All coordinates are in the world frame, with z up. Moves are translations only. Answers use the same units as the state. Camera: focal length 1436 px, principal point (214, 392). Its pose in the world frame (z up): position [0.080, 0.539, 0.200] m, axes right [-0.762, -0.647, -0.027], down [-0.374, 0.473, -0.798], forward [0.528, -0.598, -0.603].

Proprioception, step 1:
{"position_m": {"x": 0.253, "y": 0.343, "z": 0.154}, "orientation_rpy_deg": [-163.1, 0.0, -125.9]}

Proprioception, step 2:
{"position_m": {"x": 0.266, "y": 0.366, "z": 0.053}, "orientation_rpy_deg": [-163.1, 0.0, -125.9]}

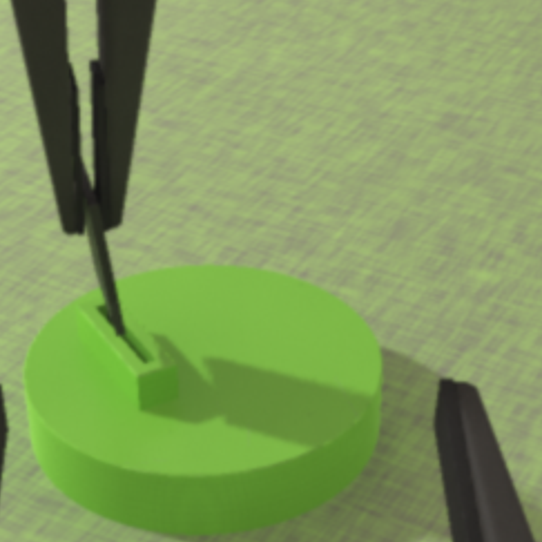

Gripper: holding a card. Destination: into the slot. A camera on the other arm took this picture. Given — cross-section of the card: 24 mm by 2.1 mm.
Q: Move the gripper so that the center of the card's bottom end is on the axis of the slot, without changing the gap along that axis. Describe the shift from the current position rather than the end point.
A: {"x": -0.002, "y": -0.001, "z": 0.000}

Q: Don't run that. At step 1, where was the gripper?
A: {"x": 0.253, "y": 0.343, "z": 0.154}

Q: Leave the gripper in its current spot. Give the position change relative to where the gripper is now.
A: {"x": 0.000, "y": 0.000, "z": 0.000}
